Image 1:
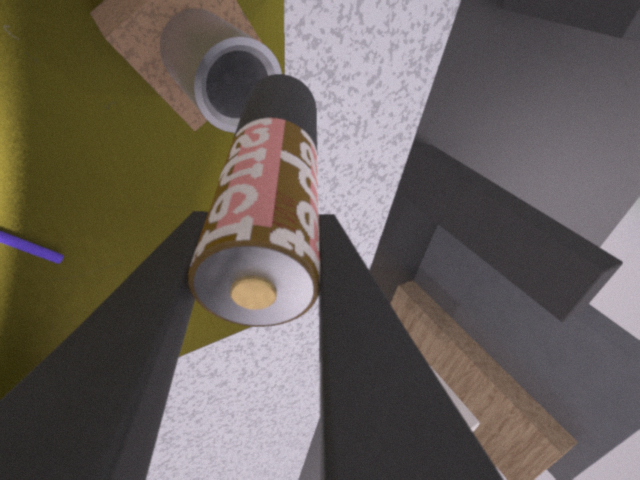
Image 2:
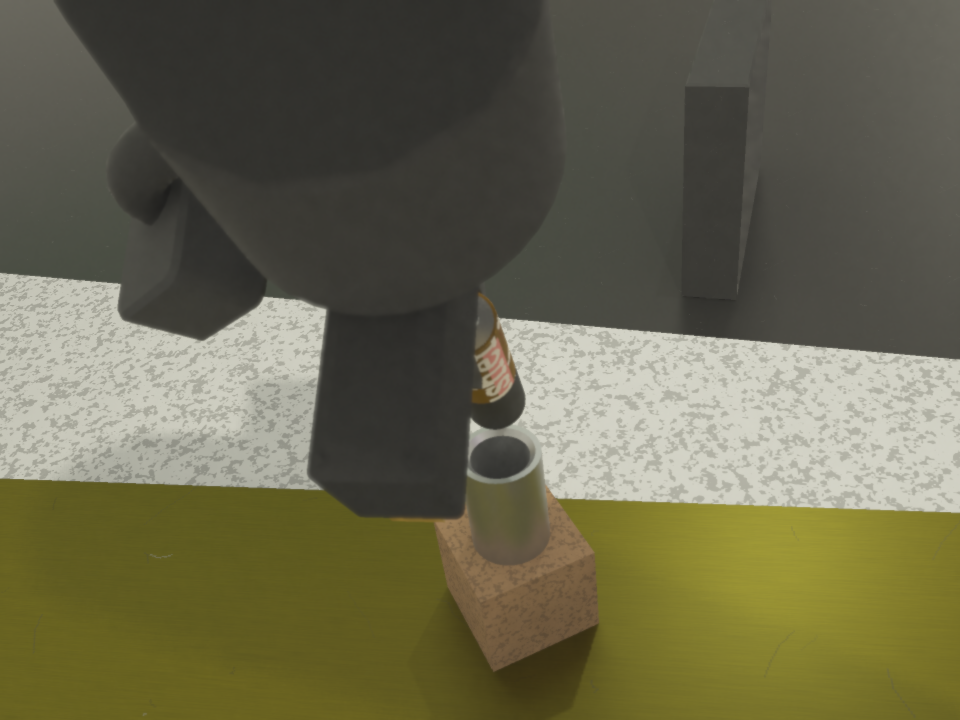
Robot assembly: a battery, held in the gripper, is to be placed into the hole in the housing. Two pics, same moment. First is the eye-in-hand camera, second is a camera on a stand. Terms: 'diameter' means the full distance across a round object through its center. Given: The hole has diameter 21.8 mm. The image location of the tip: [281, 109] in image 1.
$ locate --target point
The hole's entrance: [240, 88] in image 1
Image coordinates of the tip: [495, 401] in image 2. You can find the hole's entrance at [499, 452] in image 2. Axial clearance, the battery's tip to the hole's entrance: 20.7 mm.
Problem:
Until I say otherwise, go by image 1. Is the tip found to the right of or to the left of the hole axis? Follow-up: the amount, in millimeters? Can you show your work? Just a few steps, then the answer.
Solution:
Tip at [281, 109], hole at [240, 88]
Gap along the axis ≈ 20.7 mm
Pushed straight in, it lands at [254, 87]
Its miss has a component of 13.2 px right
Scale that way ≈ 2.89 px/mm
Offset = 13.2 / 2.89 = 4.6 mm
Final answer: right, 4.6 mm
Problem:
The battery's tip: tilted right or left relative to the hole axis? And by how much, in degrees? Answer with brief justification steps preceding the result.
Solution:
Tip at [281, 109]
50 mm back along its center line: [265, 213]
If it were straight, that would be at [384, 195]
The difference has a component of 108.8 px left
At about 4.4 px/mm, that's 108.8 / 4.4 = 24.7 mm
Its back end leans asin(24.7 / 50) = 30° that way, so its tip points right
Final answer: right, 30°
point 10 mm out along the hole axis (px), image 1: [253, 98]
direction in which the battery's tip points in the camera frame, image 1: [-0.01, -0.67, 0.74]
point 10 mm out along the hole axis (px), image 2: [496, 432]
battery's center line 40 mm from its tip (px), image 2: [477, 360]
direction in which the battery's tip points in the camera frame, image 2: [0.16, 0.35, 0.93]
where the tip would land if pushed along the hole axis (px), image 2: [501, 443]
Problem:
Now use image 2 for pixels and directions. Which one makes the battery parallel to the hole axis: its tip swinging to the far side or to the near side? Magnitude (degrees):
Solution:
near side, 29°
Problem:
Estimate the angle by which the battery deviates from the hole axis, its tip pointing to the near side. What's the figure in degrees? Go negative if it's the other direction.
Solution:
-29
